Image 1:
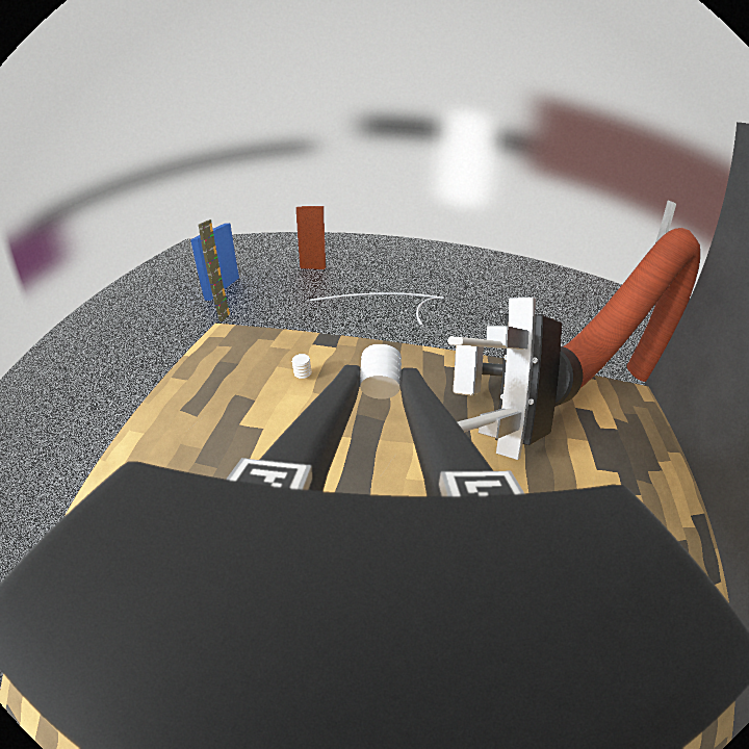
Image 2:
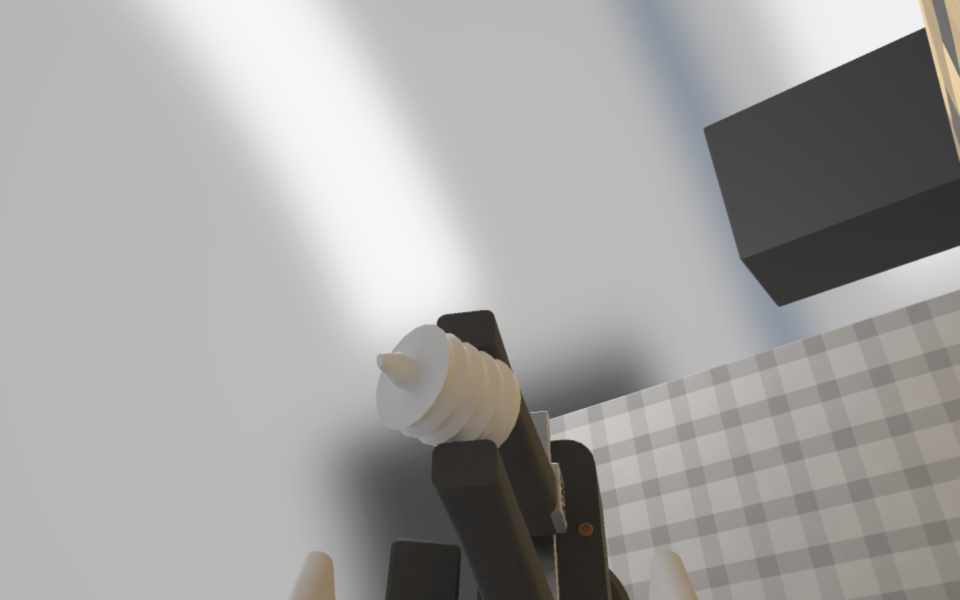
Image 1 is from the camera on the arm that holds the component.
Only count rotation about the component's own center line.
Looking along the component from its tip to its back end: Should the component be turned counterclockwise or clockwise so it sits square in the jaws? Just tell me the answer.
Clockwise
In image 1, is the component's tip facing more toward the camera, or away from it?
Away
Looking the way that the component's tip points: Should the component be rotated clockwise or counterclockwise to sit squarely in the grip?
Counterclockwise
